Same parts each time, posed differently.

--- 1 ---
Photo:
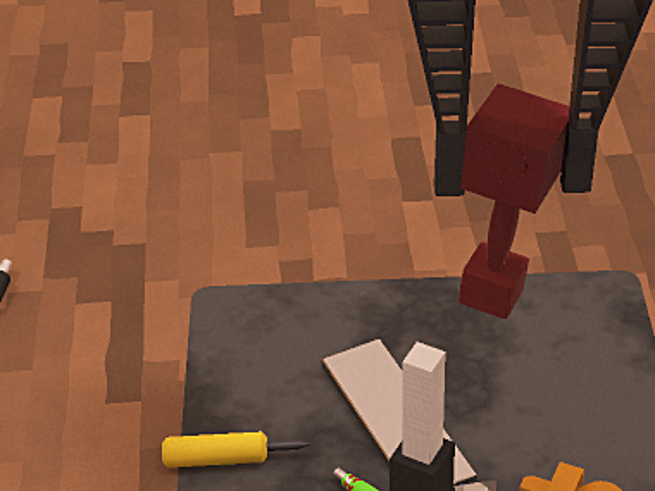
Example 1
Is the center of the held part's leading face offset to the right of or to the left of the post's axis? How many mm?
Right, 22.0 mm

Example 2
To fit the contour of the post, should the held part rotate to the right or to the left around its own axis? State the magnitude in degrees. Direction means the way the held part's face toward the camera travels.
Left, 3.5°

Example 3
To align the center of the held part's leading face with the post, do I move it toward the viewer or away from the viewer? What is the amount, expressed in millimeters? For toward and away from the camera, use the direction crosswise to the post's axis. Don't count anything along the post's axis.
Toward, 23.0 mm
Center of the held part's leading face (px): (490, 296)

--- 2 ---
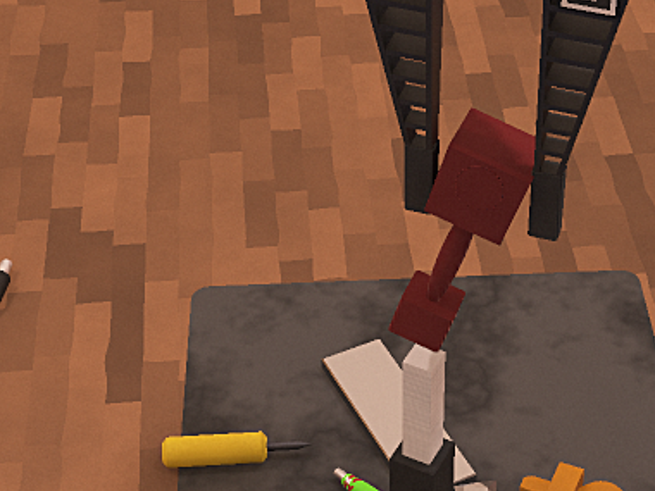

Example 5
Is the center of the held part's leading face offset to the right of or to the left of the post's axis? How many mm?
Left, 1.5 mm

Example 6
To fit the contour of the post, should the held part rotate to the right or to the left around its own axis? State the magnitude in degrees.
Left, 8.7°

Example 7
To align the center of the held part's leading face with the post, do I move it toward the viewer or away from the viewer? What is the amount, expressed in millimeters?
Toward, 0.3 mm
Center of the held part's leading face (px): (420, 327)

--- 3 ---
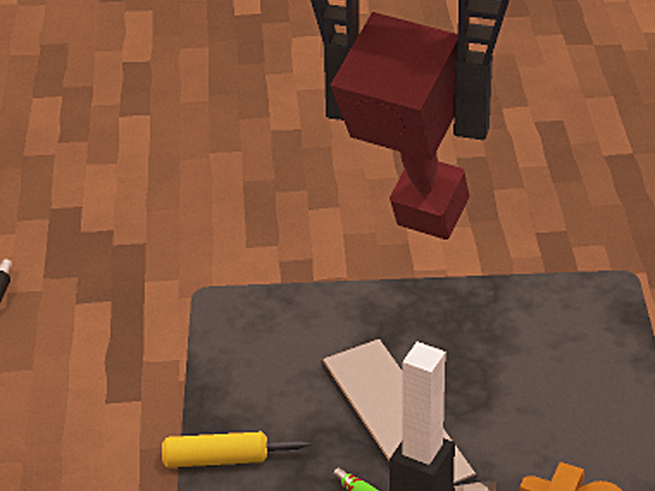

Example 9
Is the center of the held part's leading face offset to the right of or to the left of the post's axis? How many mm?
Right, 2.1 mm

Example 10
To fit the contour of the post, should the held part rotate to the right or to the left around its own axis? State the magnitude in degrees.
Left, 1.2°

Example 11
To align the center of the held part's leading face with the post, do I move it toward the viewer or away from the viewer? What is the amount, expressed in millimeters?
Toward, 4.3 mm
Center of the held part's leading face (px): (433, 209)

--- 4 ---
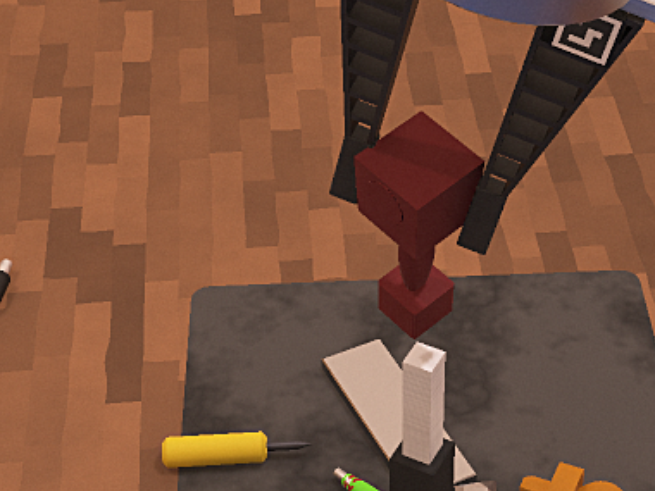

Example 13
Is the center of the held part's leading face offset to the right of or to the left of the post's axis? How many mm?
Left, 3.2 mm

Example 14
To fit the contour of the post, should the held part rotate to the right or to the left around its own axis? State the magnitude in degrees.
Right, 19.9°

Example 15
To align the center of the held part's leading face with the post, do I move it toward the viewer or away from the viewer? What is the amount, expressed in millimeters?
Toward, 3.7 mm
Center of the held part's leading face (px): (415, 308)

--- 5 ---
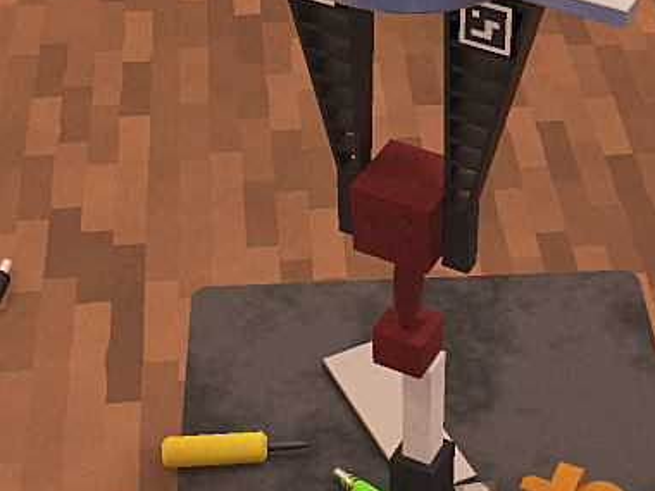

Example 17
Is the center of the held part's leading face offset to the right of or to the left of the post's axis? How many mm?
Left, 5.4 mm

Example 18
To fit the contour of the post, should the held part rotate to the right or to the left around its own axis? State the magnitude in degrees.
0.0°

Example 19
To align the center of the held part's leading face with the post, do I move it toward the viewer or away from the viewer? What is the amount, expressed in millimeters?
Away, 0.5 mm
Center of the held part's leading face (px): (408, 354)

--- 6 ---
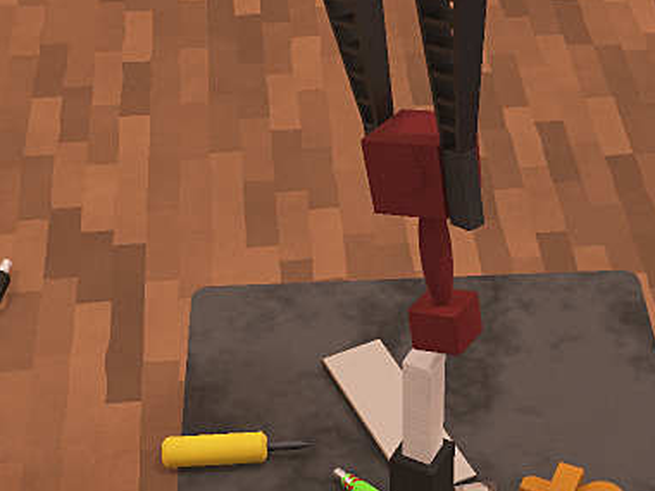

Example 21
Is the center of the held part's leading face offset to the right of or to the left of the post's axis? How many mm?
Right, 7.9 mm

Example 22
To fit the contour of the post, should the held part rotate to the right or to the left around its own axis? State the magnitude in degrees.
Right, 0.3°
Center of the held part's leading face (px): (448, 339)

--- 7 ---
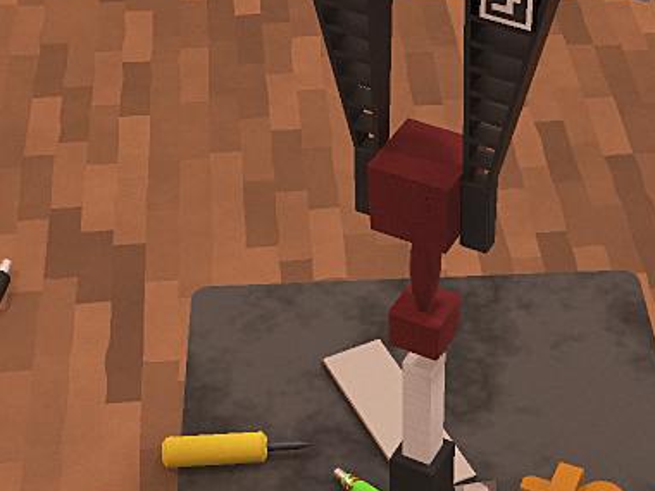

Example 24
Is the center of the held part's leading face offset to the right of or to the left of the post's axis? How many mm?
0.0 mm

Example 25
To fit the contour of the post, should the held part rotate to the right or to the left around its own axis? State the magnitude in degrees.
0.0°

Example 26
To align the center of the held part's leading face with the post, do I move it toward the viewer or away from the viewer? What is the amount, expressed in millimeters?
0.0 mm
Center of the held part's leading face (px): (424, 336)

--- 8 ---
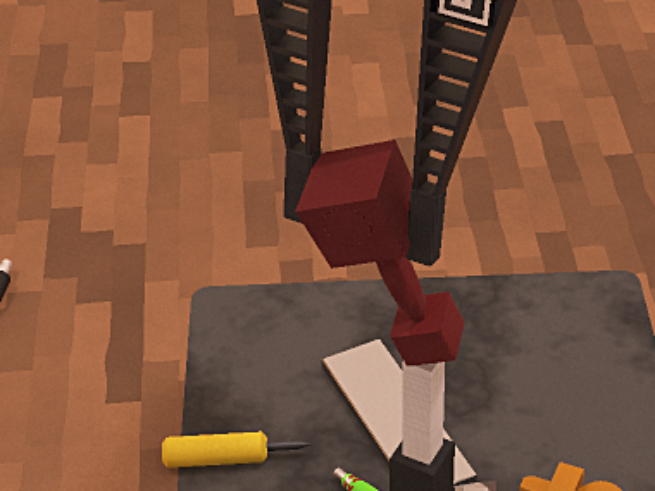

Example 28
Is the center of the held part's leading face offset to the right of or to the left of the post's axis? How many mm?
Right, 3.8 mm

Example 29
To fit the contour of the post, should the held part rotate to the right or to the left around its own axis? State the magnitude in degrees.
Left, 14.6°

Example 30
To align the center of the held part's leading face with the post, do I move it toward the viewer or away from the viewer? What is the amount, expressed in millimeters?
Toward, 0.2 mm
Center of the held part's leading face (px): (435, 343)
